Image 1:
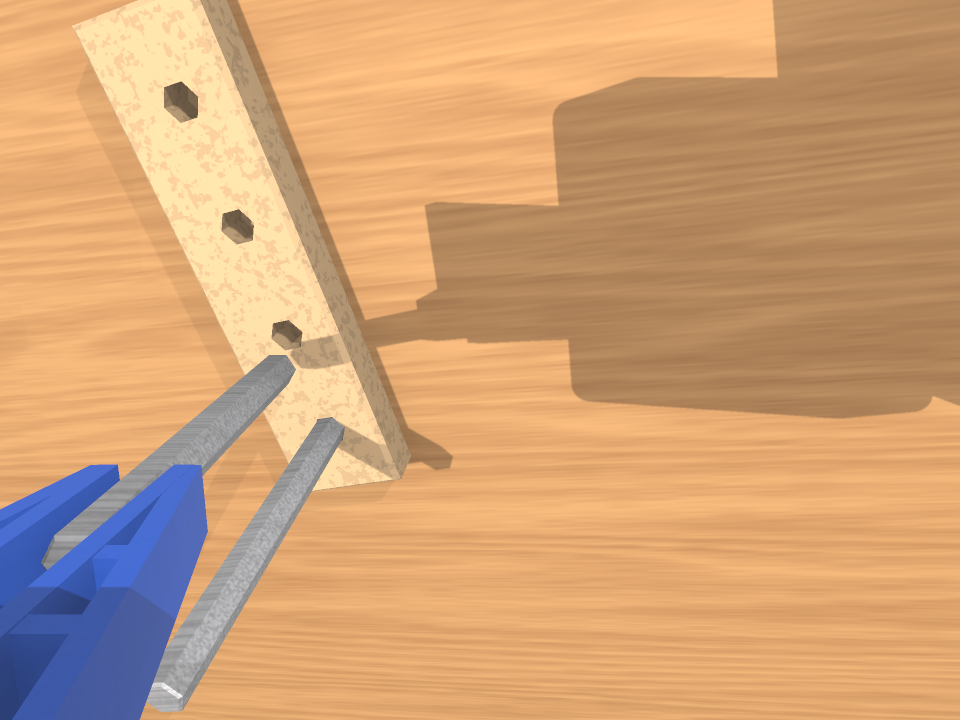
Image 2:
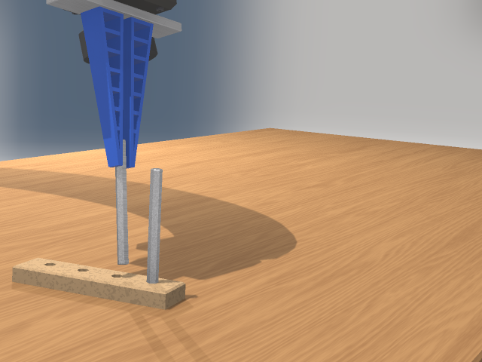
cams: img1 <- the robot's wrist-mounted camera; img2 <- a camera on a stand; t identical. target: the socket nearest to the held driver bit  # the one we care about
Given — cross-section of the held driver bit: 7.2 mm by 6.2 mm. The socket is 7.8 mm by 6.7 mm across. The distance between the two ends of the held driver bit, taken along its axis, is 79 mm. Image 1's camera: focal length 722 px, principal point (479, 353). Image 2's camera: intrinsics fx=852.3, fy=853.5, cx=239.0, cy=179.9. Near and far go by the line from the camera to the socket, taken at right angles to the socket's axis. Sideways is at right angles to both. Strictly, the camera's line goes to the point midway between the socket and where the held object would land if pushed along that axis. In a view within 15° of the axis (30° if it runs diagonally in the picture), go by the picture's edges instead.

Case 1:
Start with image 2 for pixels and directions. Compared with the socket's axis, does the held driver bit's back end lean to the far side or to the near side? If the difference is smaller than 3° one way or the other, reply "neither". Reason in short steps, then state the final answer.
If it were straight, the held driver bit would be seen about 75° from end-on
It's seen about 93° from end-on
Its back end leans 93 - 75 = 18° to the far side, so its tip points to the near side
So: Far side

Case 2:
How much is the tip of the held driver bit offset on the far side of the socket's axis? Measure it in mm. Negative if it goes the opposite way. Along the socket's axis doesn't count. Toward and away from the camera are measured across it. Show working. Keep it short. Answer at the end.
Image 2: tip at (123, 264), socket at (117, 275)
Image 1: tip at (279, 368), socket at (286, 335)
Let g be the gap along the axis, d the offset away from image 2's camera, and s the offset to the right in image 2
s ≈ 3.5 mm
In image 2 it looks 7.1 mm out along the axis: 0.96 g + 0.27 d = 7.1
In image 1 it looks 6.3 mm out along the axis: 0.6 g - 0.8 d + 0.01 s = 6.3
Solving: g = 7.9 mm, d = -1.9 mm
So: -1.9

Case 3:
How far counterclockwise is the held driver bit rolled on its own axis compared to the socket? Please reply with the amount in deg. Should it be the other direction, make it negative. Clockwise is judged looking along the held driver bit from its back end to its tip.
-16

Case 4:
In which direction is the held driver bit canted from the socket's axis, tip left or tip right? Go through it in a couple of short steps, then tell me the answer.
Tip at (123, 264)
50 mm back along its center line: (121, 184)
If it were straight, that would be at (125, 184)
The difference has a component of 4.4 px left
At about 1.63 px/mm, that's 4.4 / 1.63 = 2.7 mm
Its back end leans asin(2.7 / 50) = 3° that way, so its tip points right
So: Right
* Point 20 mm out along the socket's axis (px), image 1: (244, 382)
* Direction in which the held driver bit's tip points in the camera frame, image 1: [0.00, -0.24, 0.97]
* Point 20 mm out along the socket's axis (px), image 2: (118, 244)
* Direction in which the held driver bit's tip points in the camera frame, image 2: [0.04, 0.99, -0.14]
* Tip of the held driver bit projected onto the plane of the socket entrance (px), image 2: (122, 276)
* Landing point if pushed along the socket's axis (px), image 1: (294, 351)
